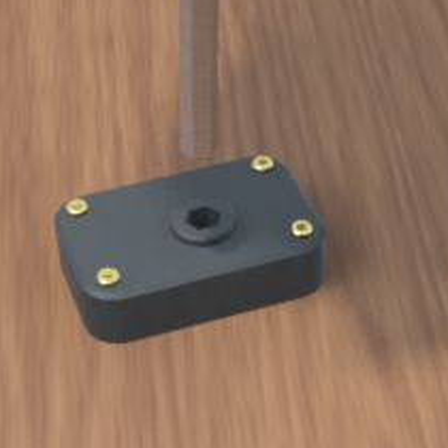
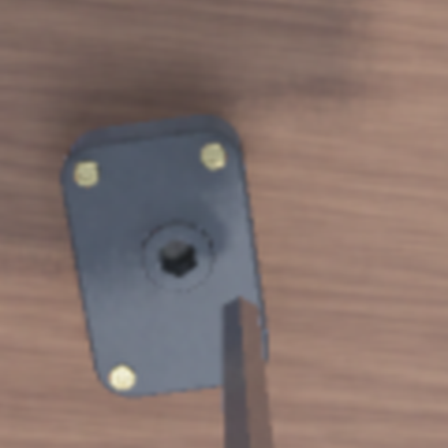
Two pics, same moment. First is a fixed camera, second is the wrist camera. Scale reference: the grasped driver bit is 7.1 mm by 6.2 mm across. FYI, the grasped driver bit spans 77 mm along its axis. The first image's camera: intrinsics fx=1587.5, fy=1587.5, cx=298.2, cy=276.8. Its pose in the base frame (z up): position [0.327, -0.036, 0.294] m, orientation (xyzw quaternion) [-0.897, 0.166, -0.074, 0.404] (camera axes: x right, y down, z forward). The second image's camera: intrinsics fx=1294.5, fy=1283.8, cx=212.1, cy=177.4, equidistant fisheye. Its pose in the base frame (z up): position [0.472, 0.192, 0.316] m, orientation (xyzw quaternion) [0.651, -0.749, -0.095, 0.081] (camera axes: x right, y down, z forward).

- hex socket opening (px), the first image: (203, 217)
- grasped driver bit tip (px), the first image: (198, 151)
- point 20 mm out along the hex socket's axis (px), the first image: (199, 140)
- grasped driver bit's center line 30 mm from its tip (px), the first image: (198, 16)
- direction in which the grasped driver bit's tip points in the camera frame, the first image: [-0.04, 0.75, 0.66]
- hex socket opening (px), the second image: (177, 258)
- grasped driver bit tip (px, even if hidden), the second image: (239, 315)
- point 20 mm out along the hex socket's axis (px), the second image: (174, 294)
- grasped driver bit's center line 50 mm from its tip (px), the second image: (247, 430)
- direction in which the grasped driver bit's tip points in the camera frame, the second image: [0.00, -0.21, 0.98]
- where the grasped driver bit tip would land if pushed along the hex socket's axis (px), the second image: (237, 267)
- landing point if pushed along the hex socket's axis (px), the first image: (204, 253)

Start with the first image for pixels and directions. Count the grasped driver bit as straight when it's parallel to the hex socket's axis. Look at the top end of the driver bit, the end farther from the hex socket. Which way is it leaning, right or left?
Right

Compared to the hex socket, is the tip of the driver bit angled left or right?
Left.

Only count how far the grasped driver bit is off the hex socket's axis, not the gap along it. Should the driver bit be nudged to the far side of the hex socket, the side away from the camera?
Yes

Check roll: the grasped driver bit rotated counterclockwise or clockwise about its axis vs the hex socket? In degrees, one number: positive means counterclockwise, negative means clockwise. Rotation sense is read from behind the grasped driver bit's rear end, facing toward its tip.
-8

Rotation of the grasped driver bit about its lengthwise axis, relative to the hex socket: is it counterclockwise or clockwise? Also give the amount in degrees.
clockwise, 8°
